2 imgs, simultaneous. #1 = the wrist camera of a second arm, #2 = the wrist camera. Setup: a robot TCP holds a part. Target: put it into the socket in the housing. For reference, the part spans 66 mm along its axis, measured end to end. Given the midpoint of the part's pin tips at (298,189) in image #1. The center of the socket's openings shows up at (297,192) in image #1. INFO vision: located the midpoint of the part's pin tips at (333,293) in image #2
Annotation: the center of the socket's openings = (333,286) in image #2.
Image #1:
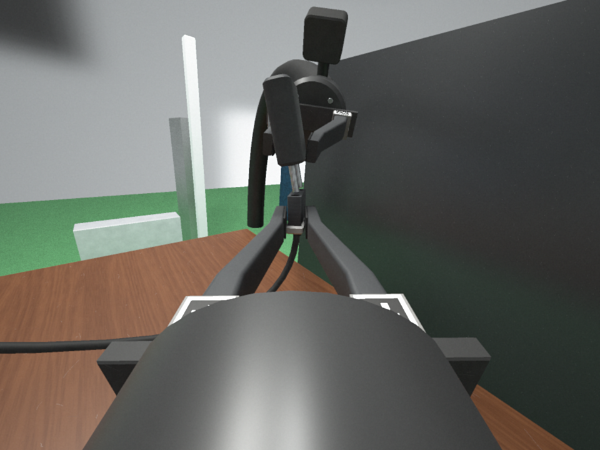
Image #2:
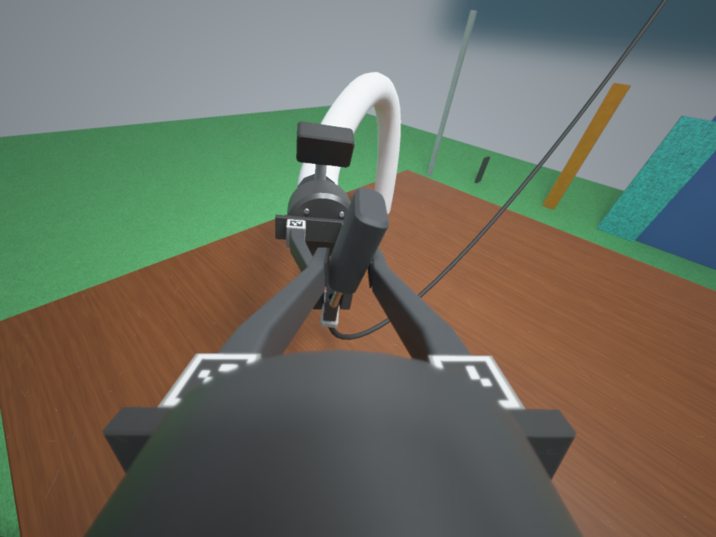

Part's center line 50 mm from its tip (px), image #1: (285,110)
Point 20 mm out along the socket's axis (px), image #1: (297,161)
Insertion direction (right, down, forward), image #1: [-0.01, 0.95, 0.32]
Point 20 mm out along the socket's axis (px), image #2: (337,262)
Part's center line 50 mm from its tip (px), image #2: (361,229)
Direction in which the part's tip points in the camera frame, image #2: [-0.33, 0.72, 0.61]
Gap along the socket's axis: 0.4 mm
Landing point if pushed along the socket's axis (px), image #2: (333,294)
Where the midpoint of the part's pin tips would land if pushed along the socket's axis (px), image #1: (298,190)
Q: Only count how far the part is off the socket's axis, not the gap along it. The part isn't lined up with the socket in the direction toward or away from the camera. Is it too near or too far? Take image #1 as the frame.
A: Too far
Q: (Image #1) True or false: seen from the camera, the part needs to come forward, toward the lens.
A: True
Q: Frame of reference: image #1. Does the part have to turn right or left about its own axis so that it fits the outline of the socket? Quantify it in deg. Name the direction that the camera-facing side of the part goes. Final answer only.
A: 0°
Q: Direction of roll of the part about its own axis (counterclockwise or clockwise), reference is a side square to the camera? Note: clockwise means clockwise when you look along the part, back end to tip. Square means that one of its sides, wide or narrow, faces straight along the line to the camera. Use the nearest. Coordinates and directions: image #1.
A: Clockwise
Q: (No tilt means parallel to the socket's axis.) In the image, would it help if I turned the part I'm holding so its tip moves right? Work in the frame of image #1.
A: No
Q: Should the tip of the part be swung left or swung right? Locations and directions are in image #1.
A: It should be swung left.
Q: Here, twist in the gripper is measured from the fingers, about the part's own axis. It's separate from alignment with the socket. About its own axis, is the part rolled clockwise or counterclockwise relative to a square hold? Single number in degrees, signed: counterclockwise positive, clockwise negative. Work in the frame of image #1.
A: 0
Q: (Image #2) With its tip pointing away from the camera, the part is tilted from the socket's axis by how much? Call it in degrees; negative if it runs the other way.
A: -1
